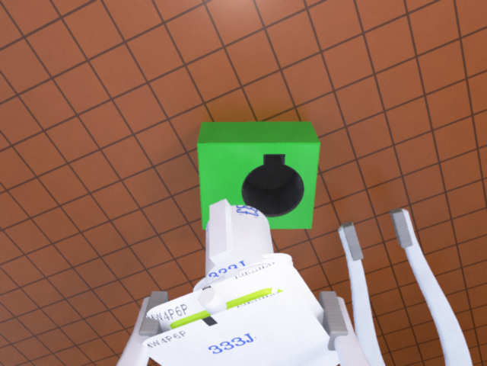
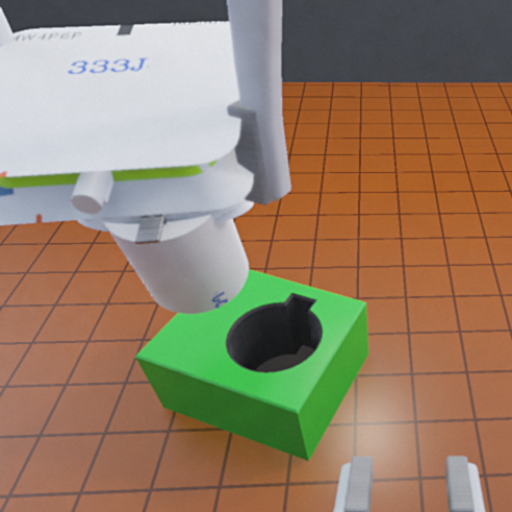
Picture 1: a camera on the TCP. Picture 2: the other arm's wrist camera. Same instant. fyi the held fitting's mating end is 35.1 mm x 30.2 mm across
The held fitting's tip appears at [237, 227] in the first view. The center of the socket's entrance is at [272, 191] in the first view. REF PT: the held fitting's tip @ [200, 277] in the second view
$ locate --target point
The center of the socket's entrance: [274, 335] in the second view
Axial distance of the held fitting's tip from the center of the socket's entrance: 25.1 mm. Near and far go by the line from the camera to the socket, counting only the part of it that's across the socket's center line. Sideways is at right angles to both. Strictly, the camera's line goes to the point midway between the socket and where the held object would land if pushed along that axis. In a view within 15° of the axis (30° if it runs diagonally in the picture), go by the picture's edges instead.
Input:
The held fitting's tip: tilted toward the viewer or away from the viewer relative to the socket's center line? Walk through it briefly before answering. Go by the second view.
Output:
If it were straight, the held fitting would be seen about 52° from end-on
It's seen about 44° from end-on
Its back end leans 52 - 44 = 8° toward the viewer, so its tip points away from the viewer
Final answer: Away

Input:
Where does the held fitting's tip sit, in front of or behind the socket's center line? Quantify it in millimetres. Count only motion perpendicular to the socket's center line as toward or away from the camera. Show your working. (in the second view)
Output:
The second view: tip at [200, 277], socket at [274, 335]
The first view: tip at [237, 227], socket at [272, 191]
Let g be the gap along the axis, d the offset away from the second view's camera, and s the offset to the right in the second view
s ≈ -17.1 mm
In the second view it looks 23.2 mm out along the axis: 0.69 g + 0.72 d + 0.05 s = 23.2
In the first view it looks 14.6 mm out along the axis: 0.51 g - 0.71 d - 0.49 s = 14.6
Solving: g = 25.2 mm, d = 9.3 mm
Final answer: 9.3 mm behind

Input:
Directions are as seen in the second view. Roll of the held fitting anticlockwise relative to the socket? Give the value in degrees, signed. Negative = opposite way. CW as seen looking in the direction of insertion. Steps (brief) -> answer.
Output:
Across its tip, its midline runs from [154, 280] to [246, 273]
Matched to the socket, that would run from [162, 264] to [240, 290]
So it's rolled about 28° anticlockwise
Final answer: 28

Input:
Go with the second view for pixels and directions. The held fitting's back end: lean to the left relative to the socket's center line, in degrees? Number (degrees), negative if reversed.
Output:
4
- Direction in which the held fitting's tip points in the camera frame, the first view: [-0.06, -0.62, 0.78]
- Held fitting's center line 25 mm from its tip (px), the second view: [172, 219]
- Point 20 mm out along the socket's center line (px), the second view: [264, 293]
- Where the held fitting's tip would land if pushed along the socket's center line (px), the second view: [220, 331]
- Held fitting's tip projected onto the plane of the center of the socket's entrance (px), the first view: [237, 199]

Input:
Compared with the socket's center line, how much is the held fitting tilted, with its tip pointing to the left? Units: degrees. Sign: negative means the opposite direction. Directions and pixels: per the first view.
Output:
2

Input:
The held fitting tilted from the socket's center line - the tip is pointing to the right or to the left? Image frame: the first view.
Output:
Left
